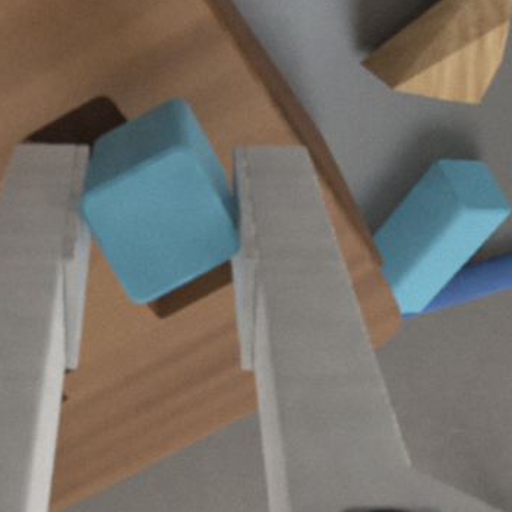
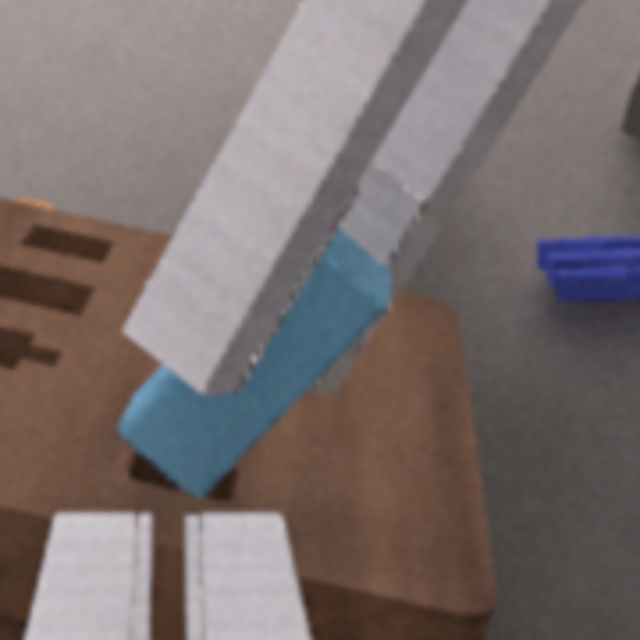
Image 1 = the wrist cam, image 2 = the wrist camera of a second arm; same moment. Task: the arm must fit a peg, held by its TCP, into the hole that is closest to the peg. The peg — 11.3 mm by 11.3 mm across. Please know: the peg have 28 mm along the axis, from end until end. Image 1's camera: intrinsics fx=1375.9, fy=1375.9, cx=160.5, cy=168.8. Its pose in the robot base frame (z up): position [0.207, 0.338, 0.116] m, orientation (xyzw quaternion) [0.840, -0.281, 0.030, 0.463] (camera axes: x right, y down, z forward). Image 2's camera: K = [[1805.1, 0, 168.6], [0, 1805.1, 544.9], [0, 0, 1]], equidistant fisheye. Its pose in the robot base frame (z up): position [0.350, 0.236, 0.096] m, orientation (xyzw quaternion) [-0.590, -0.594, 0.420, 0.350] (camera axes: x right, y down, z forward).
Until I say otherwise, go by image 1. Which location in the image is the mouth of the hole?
x=87, y=154

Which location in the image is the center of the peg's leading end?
x=160, y=162

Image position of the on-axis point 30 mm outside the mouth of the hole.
x=133, y=346

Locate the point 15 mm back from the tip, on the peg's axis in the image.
x=160, y=193

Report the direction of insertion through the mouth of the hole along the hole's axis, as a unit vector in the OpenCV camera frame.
[-0.18, -0.61, 0.77]

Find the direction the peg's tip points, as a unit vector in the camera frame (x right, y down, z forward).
[0.00, -0.20, 0.98]

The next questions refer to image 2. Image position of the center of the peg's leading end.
x=165, y=447

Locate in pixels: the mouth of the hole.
x=185, y=469

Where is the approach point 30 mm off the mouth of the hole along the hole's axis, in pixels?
x=245, y=204

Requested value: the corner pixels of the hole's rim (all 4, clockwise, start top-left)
x=139, y=437, x=240, y=461, x=233, y=501, x=125, y=476

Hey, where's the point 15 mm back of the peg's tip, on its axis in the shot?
x=260, y=348

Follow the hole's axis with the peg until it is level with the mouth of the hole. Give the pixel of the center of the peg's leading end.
x=156, y=489

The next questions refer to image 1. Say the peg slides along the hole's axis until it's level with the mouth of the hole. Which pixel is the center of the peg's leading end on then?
x=152, y=136

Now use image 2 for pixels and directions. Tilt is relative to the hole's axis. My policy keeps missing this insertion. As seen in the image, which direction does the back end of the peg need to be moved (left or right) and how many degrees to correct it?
Left, 28.0 degrees

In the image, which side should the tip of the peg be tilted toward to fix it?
Right

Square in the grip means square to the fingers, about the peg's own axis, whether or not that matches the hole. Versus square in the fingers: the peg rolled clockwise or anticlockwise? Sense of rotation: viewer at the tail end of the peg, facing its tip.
anticlockwise

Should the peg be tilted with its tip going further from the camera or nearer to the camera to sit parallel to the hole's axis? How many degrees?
5.2° nearer

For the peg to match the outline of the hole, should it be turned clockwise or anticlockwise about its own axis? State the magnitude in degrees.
2.4° anticlockwise

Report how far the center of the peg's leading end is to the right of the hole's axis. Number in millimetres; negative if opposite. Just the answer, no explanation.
-2.4

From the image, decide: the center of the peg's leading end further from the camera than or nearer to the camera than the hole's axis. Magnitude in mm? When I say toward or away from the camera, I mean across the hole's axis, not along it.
7.0 mm nearer

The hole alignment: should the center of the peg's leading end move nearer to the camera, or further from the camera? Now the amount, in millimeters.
7.0 mm further
